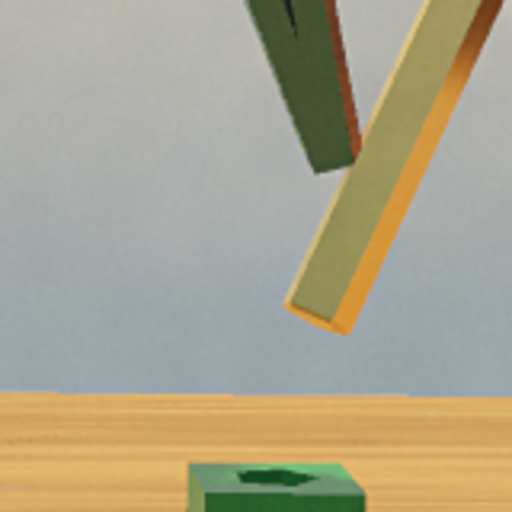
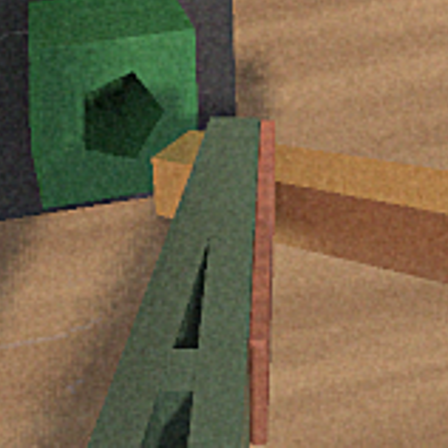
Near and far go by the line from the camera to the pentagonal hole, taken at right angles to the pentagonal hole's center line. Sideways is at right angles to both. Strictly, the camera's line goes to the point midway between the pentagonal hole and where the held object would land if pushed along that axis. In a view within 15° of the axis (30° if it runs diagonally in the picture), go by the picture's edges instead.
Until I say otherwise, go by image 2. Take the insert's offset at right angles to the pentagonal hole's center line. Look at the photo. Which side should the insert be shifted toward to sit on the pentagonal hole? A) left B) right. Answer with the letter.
A

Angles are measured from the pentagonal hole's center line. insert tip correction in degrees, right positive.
27

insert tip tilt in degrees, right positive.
-27

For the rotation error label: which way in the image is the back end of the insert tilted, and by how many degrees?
Right, 27°
